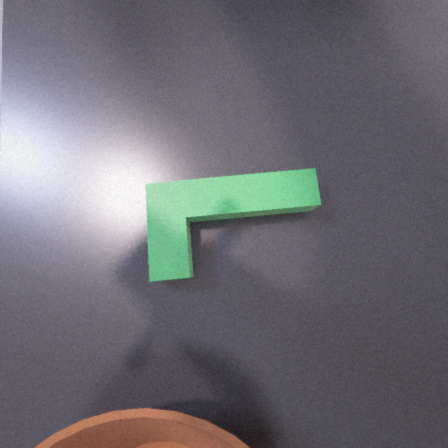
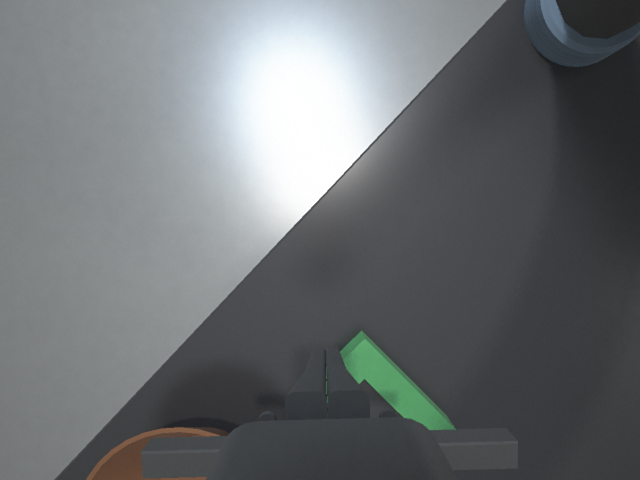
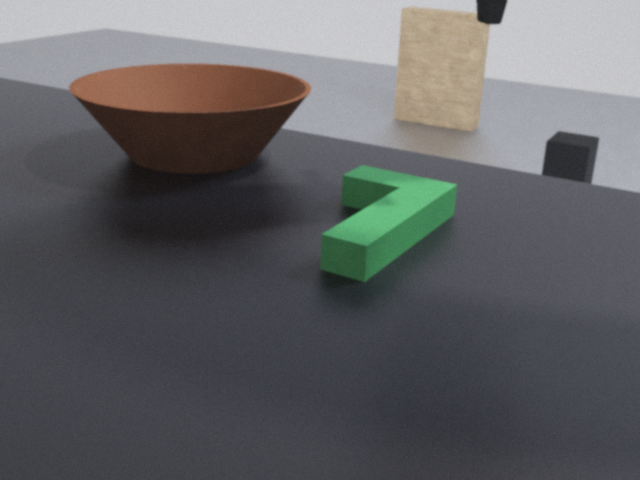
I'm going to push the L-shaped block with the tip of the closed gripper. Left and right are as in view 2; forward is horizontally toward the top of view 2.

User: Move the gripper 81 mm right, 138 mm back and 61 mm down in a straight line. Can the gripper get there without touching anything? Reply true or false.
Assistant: true
